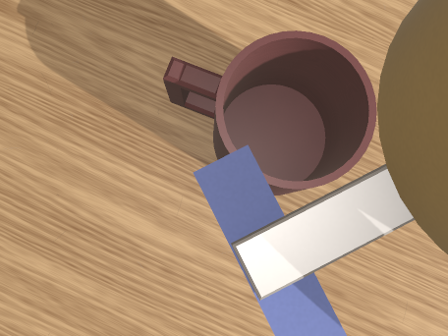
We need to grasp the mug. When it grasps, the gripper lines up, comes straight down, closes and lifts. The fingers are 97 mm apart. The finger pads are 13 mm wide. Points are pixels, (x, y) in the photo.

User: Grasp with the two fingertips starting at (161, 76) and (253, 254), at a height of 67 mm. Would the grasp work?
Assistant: No
